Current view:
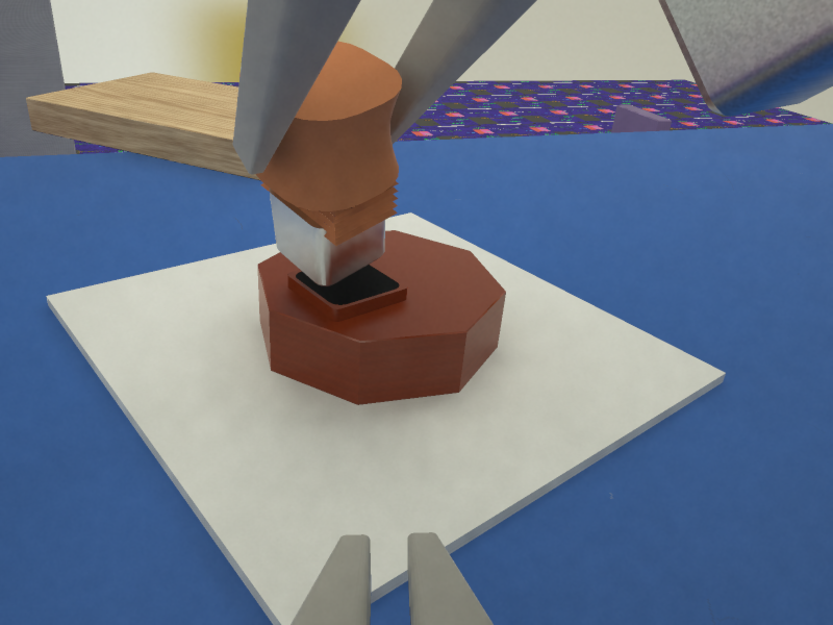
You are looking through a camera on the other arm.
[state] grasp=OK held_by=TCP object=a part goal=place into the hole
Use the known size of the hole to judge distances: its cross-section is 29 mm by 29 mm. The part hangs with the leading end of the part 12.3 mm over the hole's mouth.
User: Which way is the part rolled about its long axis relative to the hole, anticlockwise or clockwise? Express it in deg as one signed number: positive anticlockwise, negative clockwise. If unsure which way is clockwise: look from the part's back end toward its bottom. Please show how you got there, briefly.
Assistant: Across its bottom, its midline runs from (298, 268) to (361, 234)
Matched to the hole, that would run from (296, 266) to (363, 235)
So it's rolled about 4° anticlockwise
Answer: 4

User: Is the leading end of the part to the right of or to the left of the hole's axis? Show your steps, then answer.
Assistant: Bottom at (330, 250), hole at (347, 280)
Gap along the axis ≈ 12.3 mm
Pushed straight in, it lands at (330, 282)
Its miss has a component of 16.9 px to the left
Scale that way ≈ 2.83 px/mm
Offset = 16.9 / 2.83 = 6.0 mm
Answer: left

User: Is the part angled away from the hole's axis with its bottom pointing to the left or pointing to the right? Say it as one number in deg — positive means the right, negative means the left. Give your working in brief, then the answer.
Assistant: Bottom at (330, 250)
50 mm back along its center line: (323, 121)
If it were straight, that would be at (333, 102)
The difference has a component of 8.6 px to the left
At about 3.36 px/mm, that's 8.6 / 3.36 = 2.6 mm
Its back end leans asin(2.6 / 50) = 3° that way, so its bottom points to the right
Answer: 3

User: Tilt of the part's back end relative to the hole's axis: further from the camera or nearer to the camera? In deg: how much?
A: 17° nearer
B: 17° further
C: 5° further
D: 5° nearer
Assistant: A

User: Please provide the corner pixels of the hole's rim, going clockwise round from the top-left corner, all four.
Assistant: (290, 274), (356, 256), (404, 286), (336, 307)

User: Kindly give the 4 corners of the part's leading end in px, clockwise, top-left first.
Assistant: (274, 247), (337, 215), (386, 253), (323, 290)

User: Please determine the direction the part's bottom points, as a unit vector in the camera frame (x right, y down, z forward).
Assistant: [-0.04, 0.68, 0.73]

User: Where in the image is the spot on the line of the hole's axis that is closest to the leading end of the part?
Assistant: (348, 248)
